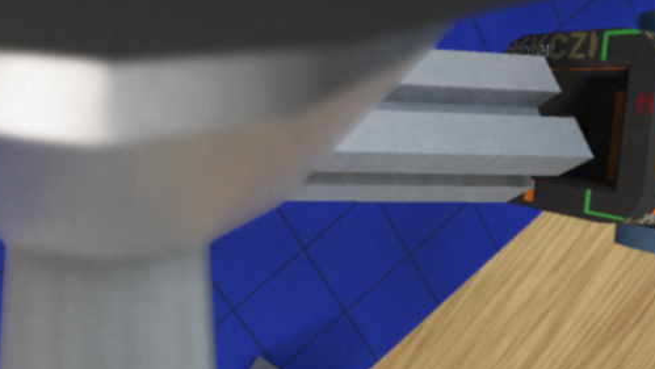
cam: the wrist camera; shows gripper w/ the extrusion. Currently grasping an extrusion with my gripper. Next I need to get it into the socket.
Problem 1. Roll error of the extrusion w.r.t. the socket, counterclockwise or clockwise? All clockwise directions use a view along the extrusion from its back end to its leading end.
Counterclockwise
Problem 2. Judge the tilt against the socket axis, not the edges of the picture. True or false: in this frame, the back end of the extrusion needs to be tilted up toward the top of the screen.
True
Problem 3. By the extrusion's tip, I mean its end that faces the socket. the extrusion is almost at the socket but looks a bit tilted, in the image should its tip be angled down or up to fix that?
its tip should be angled down.
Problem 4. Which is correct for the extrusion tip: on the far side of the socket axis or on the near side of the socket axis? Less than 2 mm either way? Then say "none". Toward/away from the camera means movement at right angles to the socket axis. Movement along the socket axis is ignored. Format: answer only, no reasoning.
none
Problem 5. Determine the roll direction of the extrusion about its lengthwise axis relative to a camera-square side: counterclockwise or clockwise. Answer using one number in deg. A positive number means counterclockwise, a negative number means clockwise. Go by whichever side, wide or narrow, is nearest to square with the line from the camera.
29
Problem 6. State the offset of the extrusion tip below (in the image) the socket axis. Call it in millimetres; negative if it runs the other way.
2
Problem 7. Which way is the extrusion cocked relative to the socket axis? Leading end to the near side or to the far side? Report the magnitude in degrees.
2° to the near side
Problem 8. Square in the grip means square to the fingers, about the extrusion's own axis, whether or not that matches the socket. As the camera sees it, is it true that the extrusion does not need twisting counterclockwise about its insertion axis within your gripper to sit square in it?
Yes
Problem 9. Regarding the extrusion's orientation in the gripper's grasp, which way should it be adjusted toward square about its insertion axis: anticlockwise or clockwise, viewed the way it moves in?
Clockwise
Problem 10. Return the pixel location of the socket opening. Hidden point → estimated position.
(560, 122)
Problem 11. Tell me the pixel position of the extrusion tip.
(523, 131)
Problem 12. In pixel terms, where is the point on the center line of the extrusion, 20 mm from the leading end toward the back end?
(429, 128)
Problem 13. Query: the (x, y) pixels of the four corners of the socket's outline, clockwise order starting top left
(518, 67), (624, 64), (610, 187), (507, 170)
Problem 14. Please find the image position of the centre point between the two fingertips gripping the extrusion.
(107, 129)
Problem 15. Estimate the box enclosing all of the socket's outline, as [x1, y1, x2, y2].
[507, 64, 624, 187]
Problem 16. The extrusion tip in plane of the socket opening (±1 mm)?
No
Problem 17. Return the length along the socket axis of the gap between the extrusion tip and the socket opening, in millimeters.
8
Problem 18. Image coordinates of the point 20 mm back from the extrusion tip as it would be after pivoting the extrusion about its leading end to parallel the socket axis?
(432, 122)
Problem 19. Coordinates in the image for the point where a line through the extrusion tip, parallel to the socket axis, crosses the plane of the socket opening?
(558, 134)
